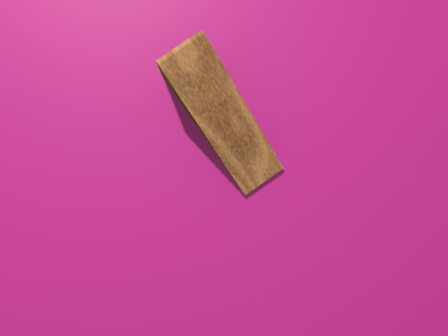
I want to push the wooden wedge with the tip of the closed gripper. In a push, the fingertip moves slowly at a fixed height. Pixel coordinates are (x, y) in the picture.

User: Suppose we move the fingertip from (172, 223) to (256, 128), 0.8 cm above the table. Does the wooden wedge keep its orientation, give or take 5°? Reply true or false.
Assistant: false
